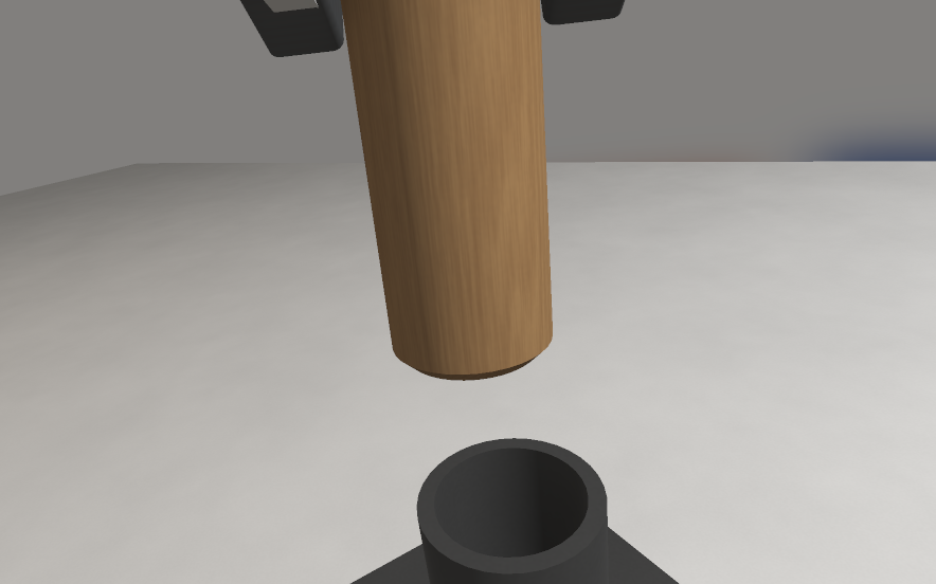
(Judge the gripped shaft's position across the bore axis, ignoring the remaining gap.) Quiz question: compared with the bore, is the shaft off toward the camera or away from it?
Away from it
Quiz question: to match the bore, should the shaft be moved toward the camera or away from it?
Toward it
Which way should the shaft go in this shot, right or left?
It should go right.
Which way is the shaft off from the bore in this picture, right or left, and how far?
Left, 3.1 mm
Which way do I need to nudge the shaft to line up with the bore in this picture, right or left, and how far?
Right, 3.1 mm
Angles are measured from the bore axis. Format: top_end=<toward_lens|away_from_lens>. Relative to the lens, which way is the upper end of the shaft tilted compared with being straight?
top_end=away_from_lens
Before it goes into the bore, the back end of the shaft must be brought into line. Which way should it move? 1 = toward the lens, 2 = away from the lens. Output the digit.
1
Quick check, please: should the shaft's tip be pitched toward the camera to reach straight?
No
